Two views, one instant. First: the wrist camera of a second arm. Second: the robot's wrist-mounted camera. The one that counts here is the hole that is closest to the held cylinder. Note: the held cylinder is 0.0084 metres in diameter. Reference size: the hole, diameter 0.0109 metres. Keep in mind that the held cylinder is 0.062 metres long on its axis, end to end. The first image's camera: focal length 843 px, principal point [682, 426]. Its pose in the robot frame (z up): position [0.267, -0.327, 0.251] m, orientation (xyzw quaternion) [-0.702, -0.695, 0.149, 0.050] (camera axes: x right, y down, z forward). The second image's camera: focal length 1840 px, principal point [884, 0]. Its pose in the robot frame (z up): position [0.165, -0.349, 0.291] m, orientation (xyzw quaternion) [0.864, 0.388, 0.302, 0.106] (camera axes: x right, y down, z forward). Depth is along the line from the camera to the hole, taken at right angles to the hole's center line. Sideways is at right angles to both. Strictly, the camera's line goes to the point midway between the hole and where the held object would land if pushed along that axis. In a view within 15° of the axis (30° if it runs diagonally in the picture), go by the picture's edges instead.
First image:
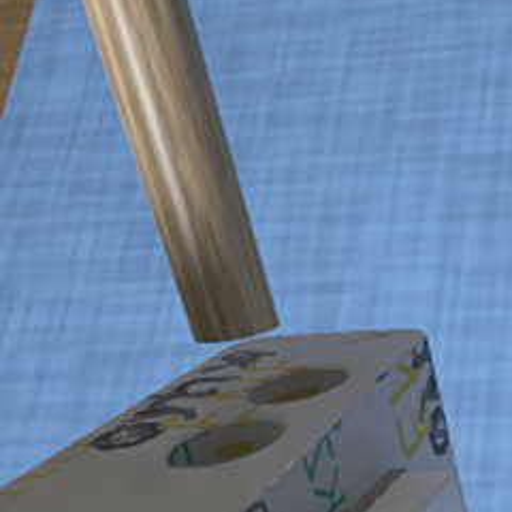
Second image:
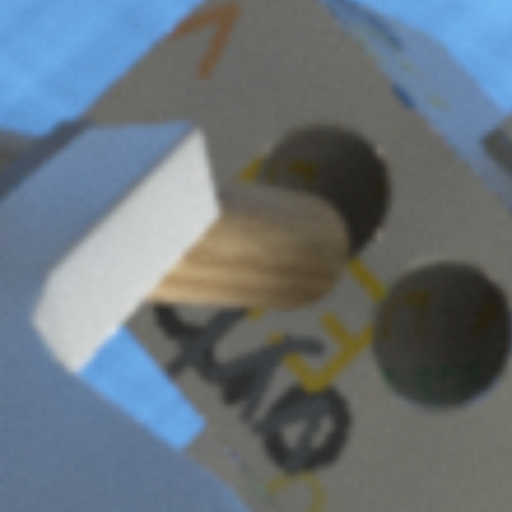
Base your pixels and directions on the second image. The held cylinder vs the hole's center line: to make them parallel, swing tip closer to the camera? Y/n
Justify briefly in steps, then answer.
Tip at [292, 252]
10 mm back along its center line: [223, 241]
If it were straight, that would be at [231, 246]
The difference has a component of 9.7 px farther from the camera
At about 14.46 px/mm, that's 9.7 / 14.46 = 0.7 mm
Its rear end leans asin(0.7 / 10) = 4° that way, so its tip points closer to the camera
So: no
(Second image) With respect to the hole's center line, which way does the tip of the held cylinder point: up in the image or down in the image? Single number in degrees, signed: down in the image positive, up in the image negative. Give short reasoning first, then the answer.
Tip at [292, 252]
10 mm back along its center line: [223, 241]
If it were straight, that would be at [231, 246]
The difference has a component of 3.9 px up in the image
At about 15.35 px/mm, that's 3.9 / 15.35 = 0.3 mm
Its rear end leans asin(0.3 / 10) = 2° that way, so its tip points down in the image
So: 2
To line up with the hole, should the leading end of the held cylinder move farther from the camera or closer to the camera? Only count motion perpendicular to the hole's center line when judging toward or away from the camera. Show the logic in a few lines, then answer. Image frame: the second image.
The second image: tip at [292, 252], hole at [318, 195]
The first image: tip at [238, 332], hole at [297, 383]
Let g be the gap along the axis, d the offset away from the second image's camera, and s the offset downward in the second image
s ≈ 4.3 mm
In the second image it looks 0.9 mm out along the axis: 0.38 g + 0.92 d - 0.04 s = 0.9
In the first image it looks 6.6 mm out along the axis: 0.95 g + 0.31 d - 0.03 s = 6.6
Solving: g = 7.7 mm, d = -2.0 mm
So: farther
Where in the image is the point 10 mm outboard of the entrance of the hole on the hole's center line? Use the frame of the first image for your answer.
[271, 299]
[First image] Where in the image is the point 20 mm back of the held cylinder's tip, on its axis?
[177, 134]
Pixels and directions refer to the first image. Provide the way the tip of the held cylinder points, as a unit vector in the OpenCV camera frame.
[0.10, 0.93, 0.37]
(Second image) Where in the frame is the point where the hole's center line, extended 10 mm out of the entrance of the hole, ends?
[263, 186]
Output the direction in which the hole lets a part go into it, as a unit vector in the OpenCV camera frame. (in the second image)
[0.09, 0.17, 0.98]
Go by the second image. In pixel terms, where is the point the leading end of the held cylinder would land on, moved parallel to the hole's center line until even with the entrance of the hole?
[334, 255]
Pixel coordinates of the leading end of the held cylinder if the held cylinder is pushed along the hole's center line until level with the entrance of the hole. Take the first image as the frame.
[260, 399]
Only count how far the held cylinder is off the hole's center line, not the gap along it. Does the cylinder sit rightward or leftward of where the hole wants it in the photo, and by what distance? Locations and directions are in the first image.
Leftward, 4.1 mm
